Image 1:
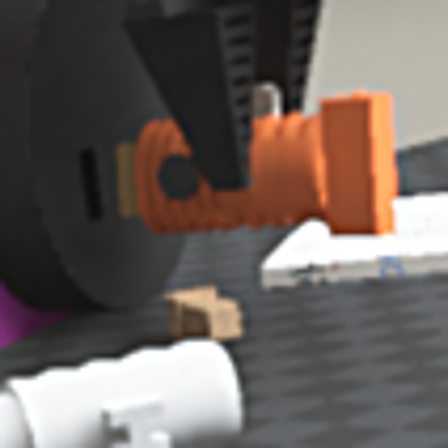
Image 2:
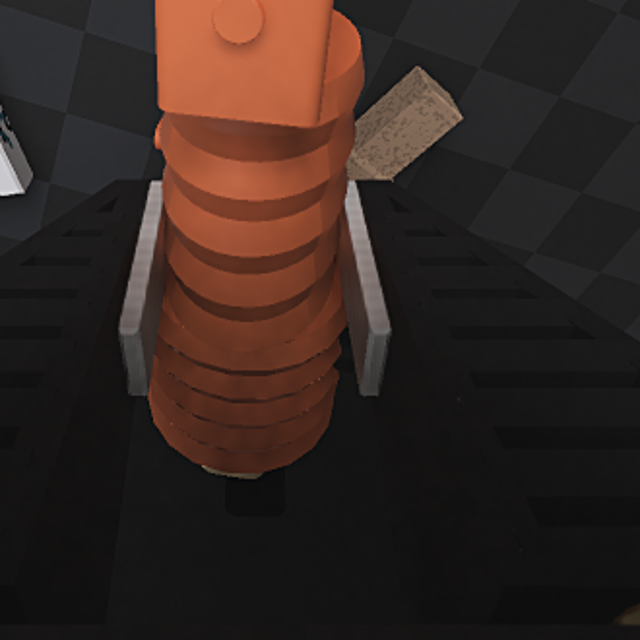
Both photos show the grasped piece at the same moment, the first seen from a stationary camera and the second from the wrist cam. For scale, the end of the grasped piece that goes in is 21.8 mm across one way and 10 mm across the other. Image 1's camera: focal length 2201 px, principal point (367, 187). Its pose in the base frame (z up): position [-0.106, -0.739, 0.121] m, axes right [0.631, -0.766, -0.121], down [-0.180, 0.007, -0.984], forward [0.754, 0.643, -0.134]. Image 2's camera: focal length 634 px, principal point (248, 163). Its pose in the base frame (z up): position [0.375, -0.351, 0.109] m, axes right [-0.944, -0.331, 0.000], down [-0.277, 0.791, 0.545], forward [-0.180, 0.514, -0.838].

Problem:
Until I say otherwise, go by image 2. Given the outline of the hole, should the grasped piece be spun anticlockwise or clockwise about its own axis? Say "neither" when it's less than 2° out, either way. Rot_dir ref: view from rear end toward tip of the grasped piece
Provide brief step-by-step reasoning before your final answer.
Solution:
Across its tip, its midline runs from (213, 414) to (269, 422)
Matched to the hole, that would run from (213, 417) to (269, 419)
So it's rolled about 8° clockwise
Answer: anticlockwise
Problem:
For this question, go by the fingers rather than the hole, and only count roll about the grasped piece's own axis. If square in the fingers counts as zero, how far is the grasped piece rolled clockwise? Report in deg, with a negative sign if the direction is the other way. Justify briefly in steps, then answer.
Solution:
Across its tip, its midline runs from (213, 414) to (269, 422)
Square in the fingers, that would run from (213, 417) to (269, 419)
So it's rolled about 8° clockwise
Answer: +8
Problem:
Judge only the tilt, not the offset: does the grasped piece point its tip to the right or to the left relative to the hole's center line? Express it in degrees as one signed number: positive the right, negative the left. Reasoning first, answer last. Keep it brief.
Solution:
Tip at (241, 418)
50 mm back along its center line: (256, 169)
If it were straight, that would be at (247, 171)
The difference has a component of 9.6 px to the right
At about 7.95 px/mm, that's 9.6 / 7.95 = 1.2 mm
Its rear end leans asin(1.2 / 50) = 1° that way, so its tip points to the left
Answer: -1
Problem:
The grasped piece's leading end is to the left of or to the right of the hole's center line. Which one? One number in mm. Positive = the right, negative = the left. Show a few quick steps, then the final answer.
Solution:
Tip at (241, 418), hole at (255, 454)
Gap along the axis ≈ 10.6 mm
Pushed straight in, it lands at (240, 455)
Its miss has a component of 14.7 px to the left
Scale that way ≈ 5.63 px/mm
Offset = 14.7 / 5.63 = 2.6 mm
Answer: -2.6
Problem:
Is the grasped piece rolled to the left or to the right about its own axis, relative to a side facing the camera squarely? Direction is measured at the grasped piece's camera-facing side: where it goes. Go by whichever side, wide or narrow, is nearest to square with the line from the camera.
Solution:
left
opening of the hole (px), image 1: (91, 185)
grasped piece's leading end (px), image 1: (126, 180)
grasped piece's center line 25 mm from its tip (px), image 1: (200, 176)
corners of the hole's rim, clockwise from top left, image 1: (77, 151), (94, 146), (104, 218), (88, 225)
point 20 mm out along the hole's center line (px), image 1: (150, 181)
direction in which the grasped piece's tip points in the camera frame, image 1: [-0.92, 0.05, 0.40]
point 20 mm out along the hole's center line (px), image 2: (258, 380)
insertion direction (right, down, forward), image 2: [-0.02, 0.84, 0.54]
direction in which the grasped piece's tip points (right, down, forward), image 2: [-0.04, 0.84, 0.54]
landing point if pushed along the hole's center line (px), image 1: (95, 182)
